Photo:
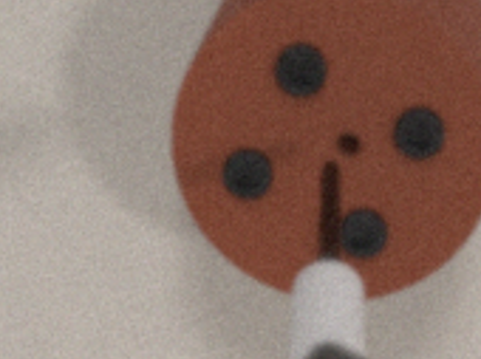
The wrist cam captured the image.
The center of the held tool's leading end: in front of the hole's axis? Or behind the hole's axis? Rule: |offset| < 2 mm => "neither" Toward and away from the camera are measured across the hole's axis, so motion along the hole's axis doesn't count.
neither
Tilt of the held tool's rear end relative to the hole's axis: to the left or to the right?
right
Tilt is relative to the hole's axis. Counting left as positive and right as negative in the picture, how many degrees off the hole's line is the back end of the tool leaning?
-4.8°
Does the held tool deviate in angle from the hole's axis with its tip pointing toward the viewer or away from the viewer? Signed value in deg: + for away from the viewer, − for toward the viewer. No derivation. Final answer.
-0.6
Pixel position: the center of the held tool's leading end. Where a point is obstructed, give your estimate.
(331, 160)
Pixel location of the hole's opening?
(347, 147)
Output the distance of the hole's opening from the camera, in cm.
19.7 cm
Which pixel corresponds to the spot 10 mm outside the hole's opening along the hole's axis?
(339, 182)
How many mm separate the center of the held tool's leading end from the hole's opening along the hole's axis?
5.9 mm
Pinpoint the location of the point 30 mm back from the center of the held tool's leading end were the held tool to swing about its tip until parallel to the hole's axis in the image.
(301, 281)
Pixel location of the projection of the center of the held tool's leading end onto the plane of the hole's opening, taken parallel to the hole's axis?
(336, 140)
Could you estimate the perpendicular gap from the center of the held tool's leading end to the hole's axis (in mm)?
1.4 mm
